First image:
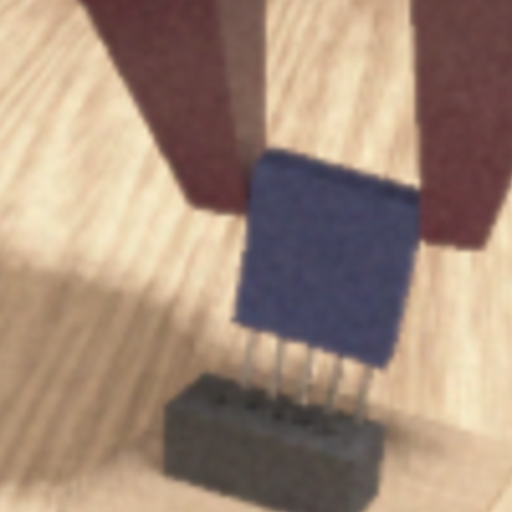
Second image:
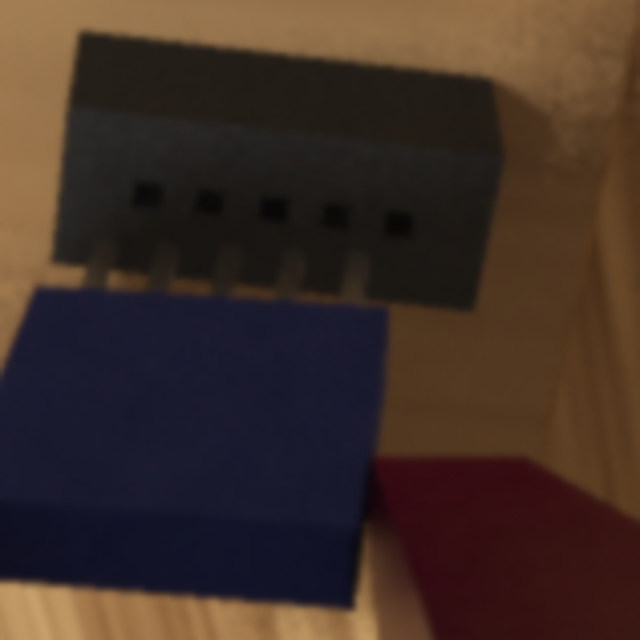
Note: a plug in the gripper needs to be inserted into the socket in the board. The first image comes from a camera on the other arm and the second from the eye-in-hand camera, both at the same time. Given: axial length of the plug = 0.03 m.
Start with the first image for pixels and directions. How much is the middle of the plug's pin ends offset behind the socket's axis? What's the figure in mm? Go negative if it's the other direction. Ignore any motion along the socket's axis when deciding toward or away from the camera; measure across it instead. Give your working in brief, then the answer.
The first image: leading end at (301, 402), socket at (275, 414)
The second image: leading end at (231, 254), socket at (273, 211)
Let g be the gap along the axis, d the offset away from the first image's camera, and s the offset to the right in the first image
s ≈ 2.8 mm
In the first image it looks 1.6 mm out along the axis: 0.87 g + 0.49 d = 1.6
In the second image it looks 2.4 mm out along the axis: 0.49 g + 0.84 d + 0.23 s = 2.4
Solving: g = 1.0 mm, d = 1.5 mm
So: 1.5
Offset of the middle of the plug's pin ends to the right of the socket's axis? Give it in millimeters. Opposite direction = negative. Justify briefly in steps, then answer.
Leading end at (301, 402), socket at (275, 414)
Gap along the axis ≈ 1.0 mm
Pushed straight in, it lands at (300, 410)
Its miss has a component of 24.1 px to the right
Scale that way ≈ 8.57 px/mm
Offset = 24.1 / 8.57 = 2.8 mm
So: 2.8
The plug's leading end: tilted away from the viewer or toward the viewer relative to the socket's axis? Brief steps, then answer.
If it were straight, the plug would be seen about 61° from end-on
It's seen about 57° from end-on
Its tail end leans 61 - 57 = 4° toward the viewer, so its leading end points away from the viewer
So: Away
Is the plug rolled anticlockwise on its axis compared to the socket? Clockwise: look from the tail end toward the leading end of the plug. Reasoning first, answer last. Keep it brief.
Across its leading end, its midline runs from (241, 383) to (361, 422)
Matched to the socket, that would run from (244, 380) to (359, 426)
So it's rolled about 7° anticlockwise
So: Yes
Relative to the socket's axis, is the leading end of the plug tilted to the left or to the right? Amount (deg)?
5° left
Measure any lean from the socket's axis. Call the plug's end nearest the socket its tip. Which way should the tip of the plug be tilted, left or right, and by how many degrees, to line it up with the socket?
Right, 5 degrees
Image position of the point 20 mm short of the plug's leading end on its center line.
(329, 254)
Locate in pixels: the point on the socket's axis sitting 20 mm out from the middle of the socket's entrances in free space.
(287, 257)
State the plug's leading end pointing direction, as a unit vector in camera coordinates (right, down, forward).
[-0.09, 0.73, 0.68]
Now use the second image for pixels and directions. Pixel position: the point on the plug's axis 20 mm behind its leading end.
(181, 441)
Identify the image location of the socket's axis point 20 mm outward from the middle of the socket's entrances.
(273, 413)
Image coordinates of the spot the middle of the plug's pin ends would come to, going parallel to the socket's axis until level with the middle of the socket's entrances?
(232, 245)
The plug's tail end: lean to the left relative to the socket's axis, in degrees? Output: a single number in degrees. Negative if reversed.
6
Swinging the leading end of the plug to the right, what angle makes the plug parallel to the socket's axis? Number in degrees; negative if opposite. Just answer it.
-6
